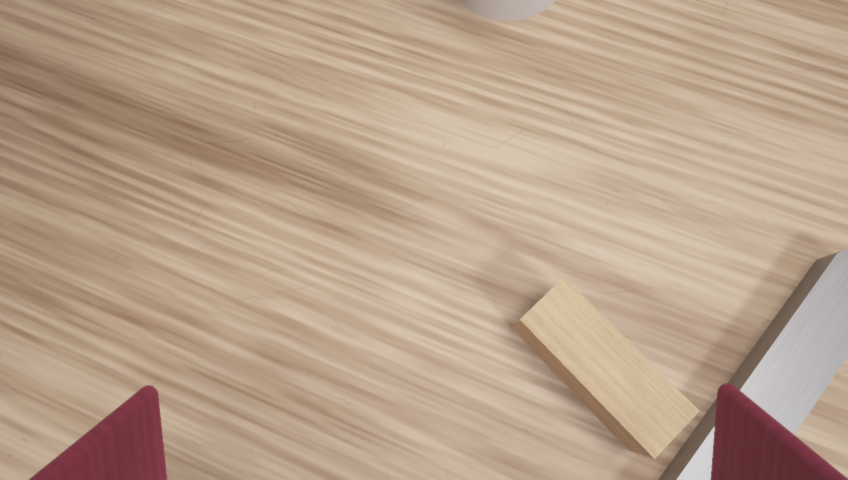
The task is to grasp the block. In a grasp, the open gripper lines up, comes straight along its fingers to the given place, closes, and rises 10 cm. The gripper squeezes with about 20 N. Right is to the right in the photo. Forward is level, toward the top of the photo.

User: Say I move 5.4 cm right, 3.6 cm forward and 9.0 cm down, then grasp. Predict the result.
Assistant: It's held firmly, and lifts cleanly.

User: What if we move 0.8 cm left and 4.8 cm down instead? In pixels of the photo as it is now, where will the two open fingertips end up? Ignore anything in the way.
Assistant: [219, 422] and [599, 422]
